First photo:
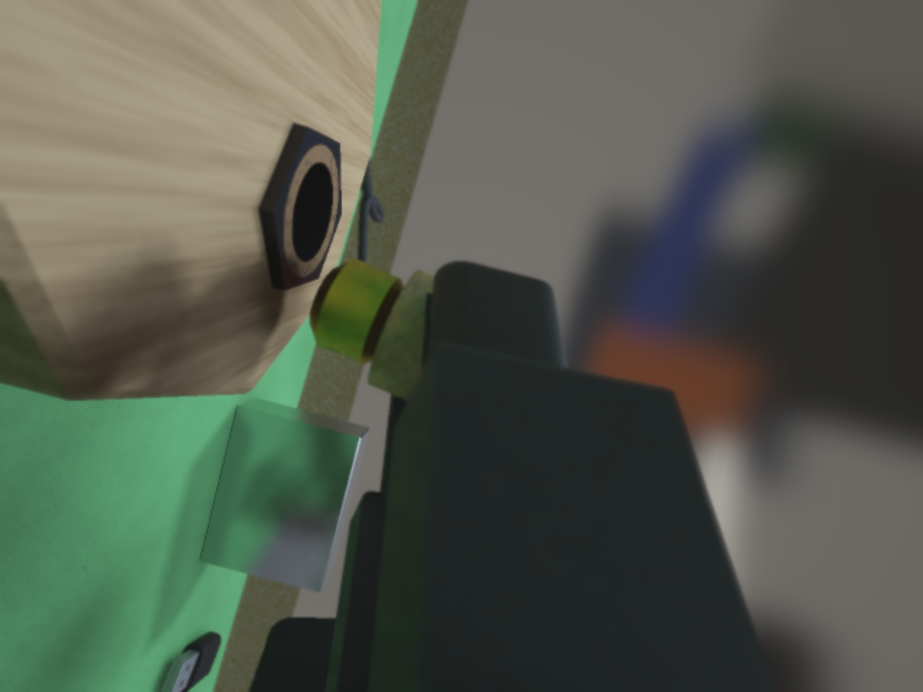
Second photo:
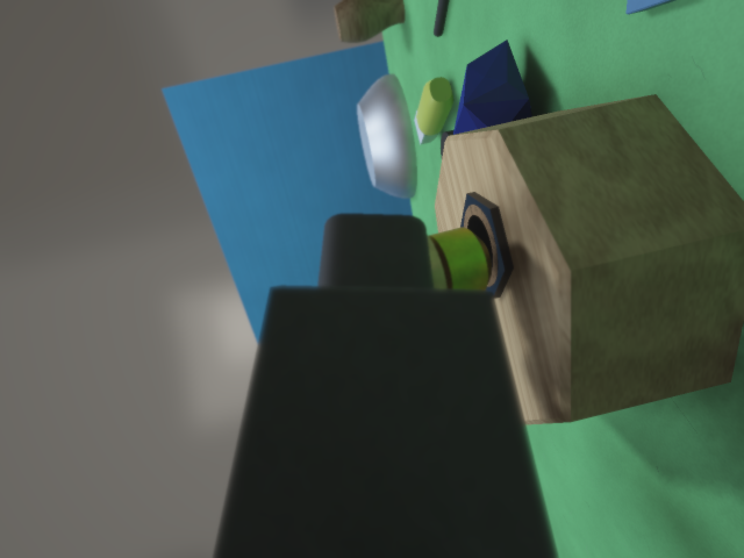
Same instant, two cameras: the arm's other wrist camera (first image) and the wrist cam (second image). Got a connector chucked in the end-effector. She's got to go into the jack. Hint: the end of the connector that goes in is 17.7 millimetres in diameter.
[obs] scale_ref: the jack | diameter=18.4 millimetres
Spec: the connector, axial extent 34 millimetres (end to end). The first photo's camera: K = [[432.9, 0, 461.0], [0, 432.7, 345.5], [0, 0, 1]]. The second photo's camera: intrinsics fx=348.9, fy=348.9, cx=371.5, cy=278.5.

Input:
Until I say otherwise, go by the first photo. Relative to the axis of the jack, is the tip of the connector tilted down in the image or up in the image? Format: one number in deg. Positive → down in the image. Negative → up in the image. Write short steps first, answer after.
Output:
Tip at (326, 297)
10 mm back along its center line: (375, 318)
If it were straight, that would be at (377, 311)
The difference has a component of 7.8 px down in the image
At about 5.31 px/mm, that's 7.8 / 5.31 = 1.5 mm
Its back end leans asin(1.5 / 10) = 9° that way, so its tip points up in the image
So: -9
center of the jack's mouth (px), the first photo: (314, 213)
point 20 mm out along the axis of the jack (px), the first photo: (418, 241)
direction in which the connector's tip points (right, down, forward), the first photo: [-0.92, -0.40, -0.02]
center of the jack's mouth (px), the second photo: (479, 246)
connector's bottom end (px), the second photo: (477, 259)
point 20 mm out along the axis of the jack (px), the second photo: (412, 261)
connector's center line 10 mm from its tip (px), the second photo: (440, 269)
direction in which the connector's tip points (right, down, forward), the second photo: [0.95, -0.26, 0.17]
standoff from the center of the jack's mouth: 6.1 mm
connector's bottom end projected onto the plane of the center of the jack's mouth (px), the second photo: (501, 254)
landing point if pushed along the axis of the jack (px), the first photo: (294, 289)
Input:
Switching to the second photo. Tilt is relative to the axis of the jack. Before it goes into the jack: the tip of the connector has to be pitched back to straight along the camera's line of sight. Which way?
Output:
Toward the lens
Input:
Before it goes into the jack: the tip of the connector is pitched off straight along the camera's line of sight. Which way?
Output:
Away from the lens
